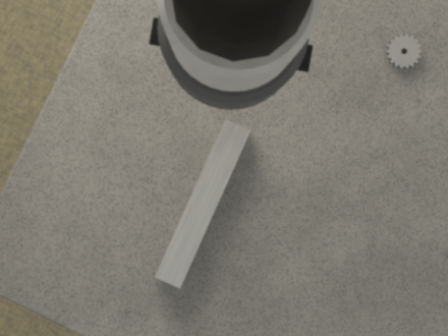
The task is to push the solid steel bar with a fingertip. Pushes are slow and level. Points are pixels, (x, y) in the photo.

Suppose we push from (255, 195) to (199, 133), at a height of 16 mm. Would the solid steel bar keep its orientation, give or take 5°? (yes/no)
no
